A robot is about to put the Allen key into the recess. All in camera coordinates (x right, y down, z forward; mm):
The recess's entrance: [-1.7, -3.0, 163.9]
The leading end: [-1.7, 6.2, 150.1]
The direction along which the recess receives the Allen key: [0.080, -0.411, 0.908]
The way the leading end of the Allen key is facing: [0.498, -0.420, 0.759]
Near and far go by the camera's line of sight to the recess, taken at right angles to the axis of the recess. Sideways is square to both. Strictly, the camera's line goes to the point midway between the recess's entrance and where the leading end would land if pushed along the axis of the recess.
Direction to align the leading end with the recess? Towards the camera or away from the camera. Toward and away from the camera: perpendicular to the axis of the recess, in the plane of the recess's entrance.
towards
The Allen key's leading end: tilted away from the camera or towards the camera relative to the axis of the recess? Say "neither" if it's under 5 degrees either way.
towards
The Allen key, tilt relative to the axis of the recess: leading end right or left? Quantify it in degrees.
24 degrees right
